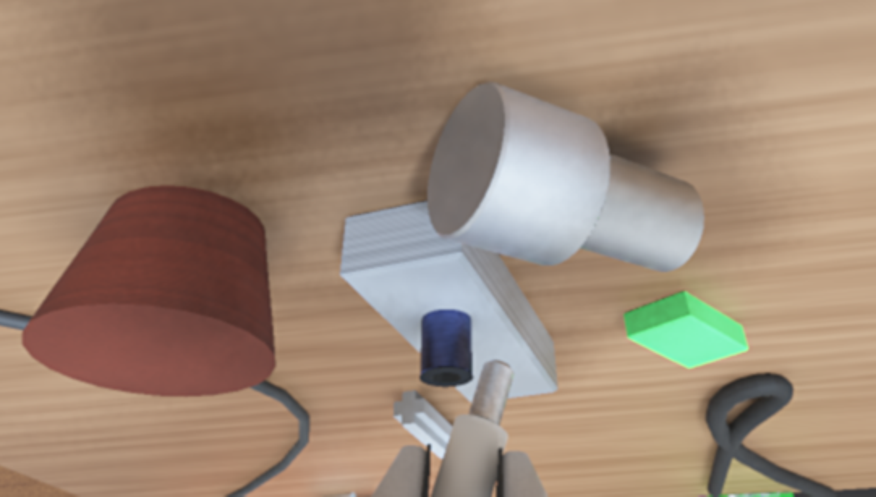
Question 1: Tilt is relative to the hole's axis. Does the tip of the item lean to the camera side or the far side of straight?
It leans to the far side, by 4°.

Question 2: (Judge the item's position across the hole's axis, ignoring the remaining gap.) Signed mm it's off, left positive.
-9.9 mm

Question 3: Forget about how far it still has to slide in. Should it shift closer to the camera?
No

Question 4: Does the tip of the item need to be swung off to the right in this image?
No.
